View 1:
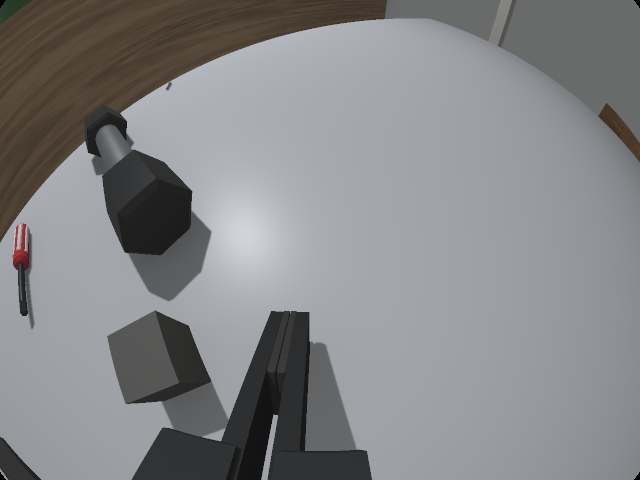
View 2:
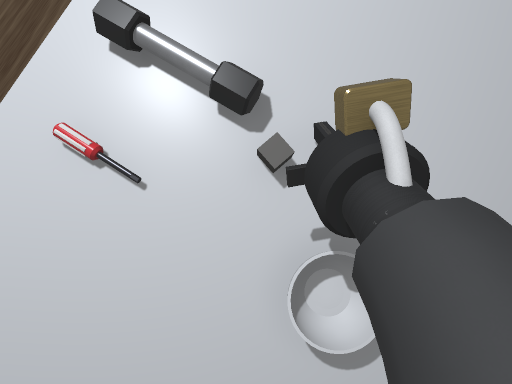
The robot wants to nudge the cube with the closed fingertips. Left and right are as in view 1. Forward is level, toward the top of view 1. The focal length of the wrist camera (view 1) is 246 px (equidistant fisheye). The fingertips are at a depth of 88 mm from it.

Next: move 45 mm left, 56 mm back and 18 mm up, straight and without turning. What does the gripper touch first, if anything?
Nothing

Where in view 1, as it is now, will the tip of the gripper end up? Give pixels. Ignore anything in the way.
[153, 461]
